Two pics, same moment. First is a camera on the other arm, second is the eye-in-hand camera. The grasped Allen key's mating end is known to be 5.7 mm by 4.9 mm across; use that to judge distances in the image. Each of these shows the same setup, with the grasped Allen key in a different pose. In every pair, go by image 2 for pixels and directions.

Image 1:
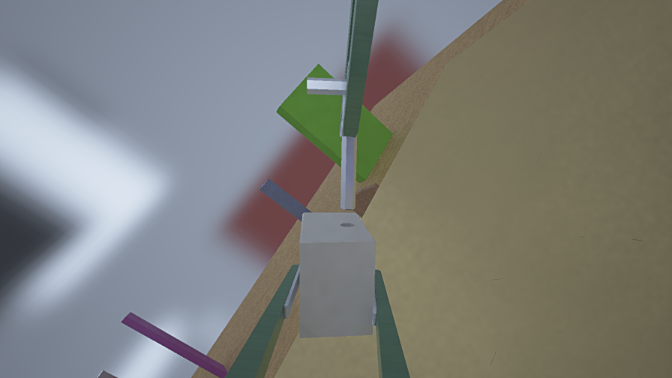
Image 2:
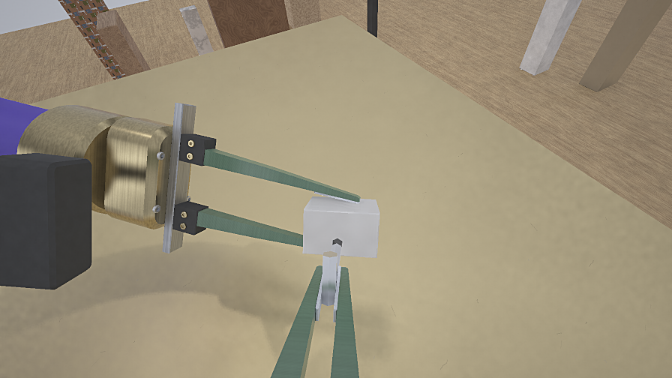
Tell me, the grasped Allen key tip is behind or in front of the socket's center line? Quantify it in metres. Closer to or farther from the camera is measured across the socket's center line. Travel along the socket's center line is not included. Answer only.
0.0000 m

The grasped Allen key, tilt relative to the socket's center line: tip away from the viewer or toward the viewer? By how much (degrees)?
0°

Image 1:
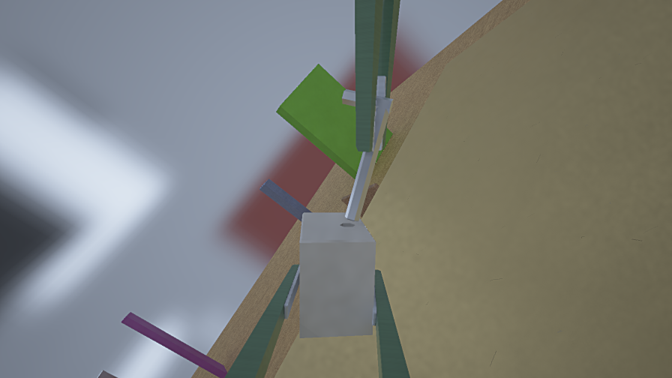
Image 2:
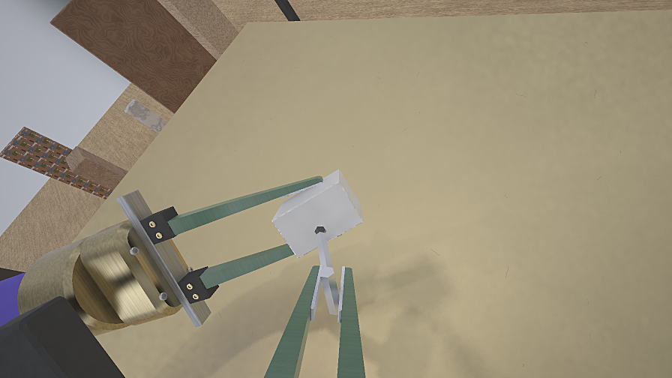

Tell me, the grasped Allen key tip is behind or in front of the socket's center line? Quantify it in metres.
0.0015 m behind

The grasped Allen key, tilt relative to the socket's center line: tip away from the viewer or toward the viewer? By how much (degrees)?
10° toward

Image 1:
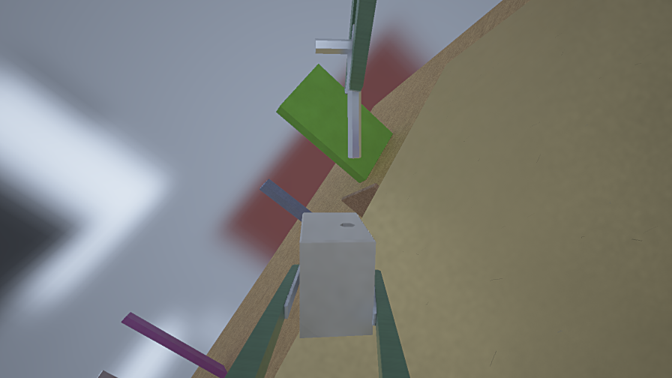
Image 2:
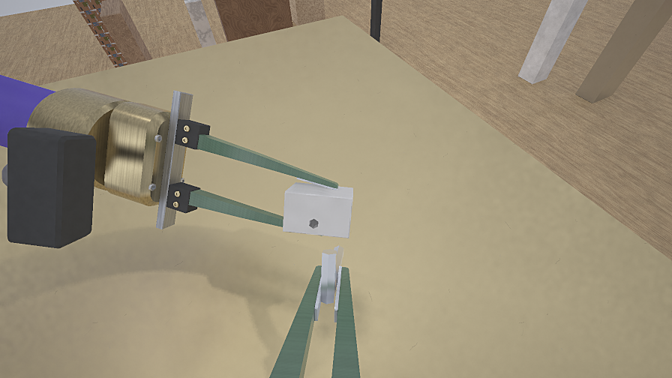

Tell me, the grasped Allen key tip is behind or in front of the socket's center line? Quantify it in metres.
0.0014 m behind

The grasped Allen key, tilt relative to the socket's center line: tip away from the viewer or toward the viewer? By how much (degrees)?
2° away

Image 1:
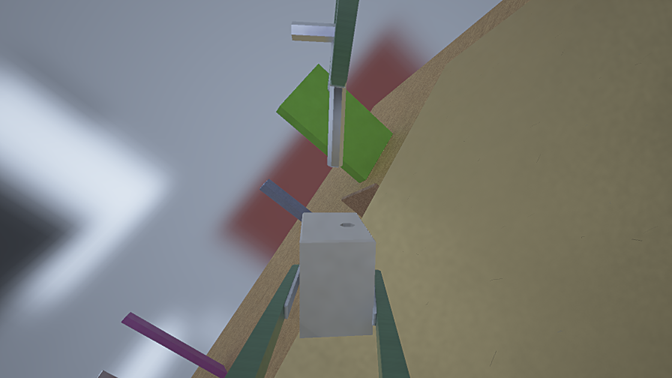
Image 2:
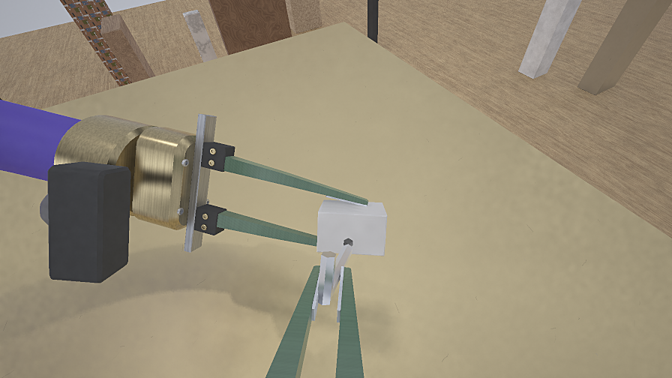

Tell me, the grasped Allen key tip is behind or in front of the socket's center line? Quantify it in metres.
0.0052 m in front

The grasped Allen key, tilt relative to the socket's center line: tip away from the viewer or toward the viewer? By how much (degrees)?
1° toward
